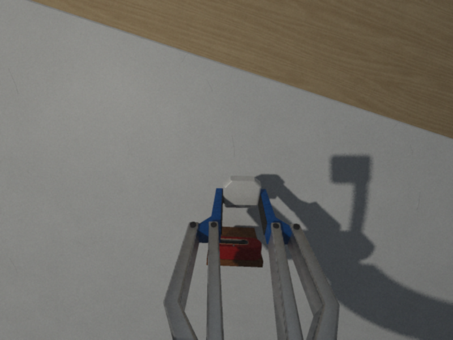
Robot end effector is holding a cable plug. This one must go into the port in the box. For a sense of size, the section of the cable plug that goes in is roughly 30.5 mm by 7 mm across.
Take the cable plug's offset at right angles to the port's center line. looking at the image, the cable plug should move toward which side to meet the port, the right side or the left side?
the left side
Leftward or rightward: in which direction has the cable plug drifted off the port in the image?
Rightward
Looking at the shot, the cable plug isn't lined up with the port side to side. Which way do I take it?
Left
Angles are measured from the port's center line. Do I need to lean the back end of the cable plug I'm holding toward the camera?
No.
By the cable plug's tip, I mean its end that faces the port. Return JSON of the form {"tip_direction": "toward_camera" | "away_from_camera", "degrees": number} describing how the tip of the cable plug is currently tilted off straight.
{"tip_direction": "away_from_camera", "degrees": 20}
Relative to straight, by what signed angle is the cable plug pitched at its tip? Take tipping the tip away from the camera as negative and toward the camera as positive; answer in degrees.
-20°
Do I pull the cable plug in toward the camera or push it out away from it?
Push it out away from the camera, 4.5 mm.
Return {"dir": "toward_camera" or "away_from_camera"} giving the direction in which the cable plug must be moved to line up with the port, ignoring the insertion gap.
{"dir": "away_from_camera"}
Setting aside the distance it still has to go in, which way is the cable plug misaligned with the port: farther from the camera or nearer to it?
Nearer
